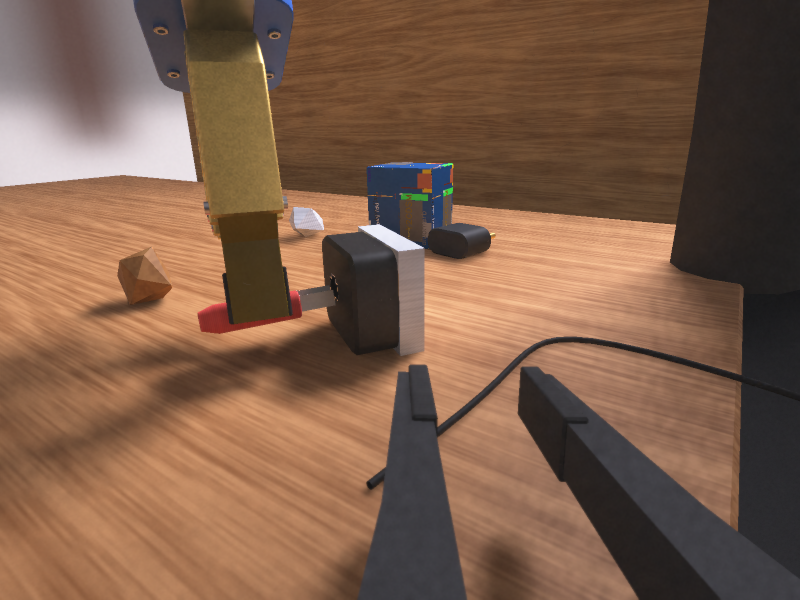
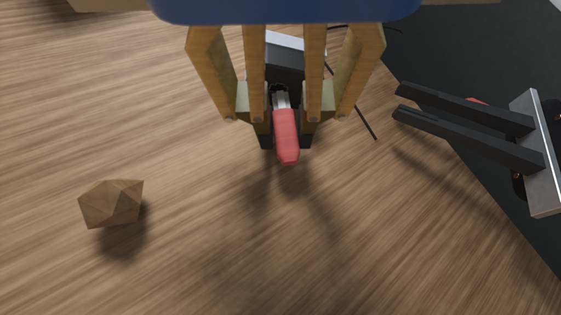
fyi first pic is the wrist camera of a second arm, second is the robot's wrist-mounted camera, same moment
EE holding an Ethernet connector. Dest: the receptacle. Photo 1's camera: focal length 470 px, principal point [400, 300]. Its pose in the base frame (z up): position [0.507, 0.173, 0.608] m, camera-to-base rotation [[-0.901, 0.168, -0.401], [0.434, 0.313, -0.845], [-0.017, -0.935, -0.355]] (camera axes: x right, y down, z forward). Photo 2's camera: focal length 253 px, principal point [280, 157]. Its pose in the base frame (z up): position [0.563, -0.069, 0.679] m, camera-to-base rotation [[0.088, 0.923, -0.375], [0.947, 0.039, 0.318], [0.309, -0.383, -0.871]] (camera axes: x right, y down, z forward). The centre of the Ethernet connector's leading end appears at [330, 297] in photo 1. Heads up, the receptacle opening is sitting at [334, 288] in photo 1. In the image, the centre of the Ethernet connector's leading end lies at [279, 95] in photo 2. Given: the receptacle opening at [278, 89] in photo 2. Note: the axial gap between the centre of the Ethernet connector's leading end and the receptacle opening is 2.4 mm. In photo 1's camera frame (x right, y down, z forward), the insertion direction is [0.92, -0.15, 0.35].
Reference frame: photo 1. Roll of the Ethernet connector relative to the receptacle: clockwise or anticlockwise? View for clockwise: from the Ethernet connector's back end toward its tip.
Anticlockwise
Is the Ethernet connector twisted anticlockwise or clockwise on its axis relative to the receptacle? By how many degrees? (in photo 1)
19° anticlockwise
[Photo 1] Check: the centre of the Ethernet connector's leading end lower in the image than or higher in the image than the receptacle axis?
Lower
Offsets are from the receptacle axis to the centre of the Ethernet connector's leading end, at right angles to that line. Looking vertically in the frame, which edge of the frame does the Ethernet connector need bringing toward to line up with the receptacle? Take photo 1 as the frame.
The top edge
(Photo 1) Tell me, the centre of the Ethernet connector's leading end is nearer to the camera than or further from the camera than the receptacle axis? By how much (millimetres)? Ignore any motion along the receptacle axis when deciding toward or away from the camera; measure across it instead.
1 mm nearer
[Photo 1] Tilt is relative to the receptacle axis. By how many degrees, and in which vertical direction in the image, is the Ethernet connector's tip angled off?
2° up
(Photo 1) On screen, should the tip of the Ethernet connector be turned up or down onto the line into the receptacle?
down
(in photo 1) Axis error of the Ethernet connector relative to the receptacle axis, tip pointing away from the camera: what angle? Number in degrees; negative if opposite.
5
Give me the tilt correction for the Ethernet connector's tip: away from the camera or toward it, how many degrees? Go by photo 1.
Toward the camera, 5°
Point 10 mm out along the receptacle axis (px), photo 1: [311, 291]
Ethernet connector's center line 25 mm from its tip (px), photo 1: [272, 308]
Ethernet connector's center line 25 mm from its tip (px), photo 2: [284, 125]
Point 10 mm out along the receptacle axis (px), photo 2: [278, 100]
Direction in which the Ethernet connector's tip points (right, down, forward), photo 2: [-0.12, -0.92, 0.36]
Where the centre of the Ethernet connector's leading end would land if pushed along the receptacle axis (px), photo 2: [279, 92]
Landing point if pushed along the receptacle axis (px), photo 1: [336, 296]
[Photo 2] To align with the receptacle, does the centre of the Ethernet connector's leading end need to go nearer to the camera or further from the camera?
Nearer
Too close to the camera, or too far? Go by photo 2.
Too far.
